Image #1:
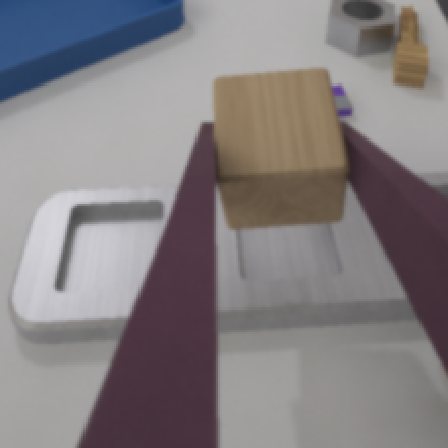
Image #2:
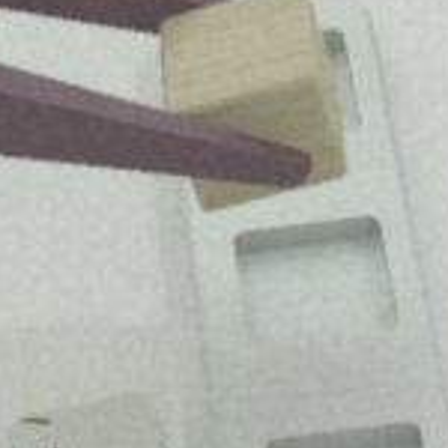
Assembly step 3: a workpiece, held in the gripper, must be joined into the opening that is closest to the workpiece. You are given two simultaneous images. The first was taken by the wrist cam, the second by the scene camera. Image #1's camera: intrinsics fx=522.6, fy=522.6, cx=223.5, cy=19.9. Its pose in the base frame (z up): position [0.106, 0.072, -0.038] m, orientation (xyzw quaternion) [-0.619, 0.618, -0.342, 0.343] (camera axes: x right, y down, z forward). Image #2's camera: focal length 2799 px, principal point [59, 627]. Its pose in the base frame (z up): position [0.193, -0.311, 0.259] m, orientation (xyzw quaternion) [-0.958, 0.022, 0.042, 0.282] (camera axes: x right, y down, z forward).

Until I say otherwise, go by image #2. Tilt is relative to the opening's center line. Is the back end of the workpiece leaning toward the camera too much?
No

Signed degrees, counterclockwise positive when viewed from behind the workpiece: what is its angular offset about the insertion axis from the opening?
-2.5

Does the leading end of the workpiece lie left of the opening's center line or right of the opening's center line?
Left

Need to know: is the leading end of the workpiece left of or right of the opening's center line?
Left

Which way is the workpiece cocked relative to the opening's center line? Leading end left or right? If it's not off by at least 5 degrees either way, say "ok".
Right

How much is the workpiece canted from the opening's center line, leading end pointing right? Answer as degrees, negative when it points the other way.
+13.3

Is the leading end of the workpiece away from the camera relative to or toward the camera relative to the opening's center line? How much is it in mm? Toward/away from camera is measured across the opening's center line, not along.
4.1 mm away
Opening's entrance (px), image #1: [284, 232]
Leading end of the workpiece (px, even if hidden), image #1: [279, 174]
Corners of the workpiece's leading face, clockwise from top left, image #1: [226, 134], [321, 126], [339, 219], [230, 228]
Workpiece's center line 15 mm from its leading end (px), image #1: [277, 143]
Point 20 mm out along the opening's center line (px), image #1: [288, 189]
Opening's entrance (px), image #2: [315, 279]
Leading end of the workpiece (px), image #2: [271, 148]
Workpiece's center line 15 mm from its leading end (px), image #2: [250, 90]
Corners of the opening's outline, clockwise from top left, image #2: [231, 232], [379, 213], [401, 328], [249, 347]
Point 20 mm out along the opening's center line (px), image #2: [313, 214]
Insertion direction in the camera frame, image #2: [0.09, 0.54, 0.84]
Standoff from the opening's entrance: 35.1 mm
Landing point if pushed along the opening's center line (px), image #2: [276, 265]
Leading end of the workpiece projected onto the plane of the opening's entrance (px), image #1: [272, 254]

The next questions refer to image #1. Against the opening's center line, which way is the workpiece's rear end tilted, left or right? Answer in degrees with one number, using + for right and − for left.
-3.9

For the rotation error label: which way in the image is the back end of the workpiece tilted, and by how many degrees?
Left, 3.9°
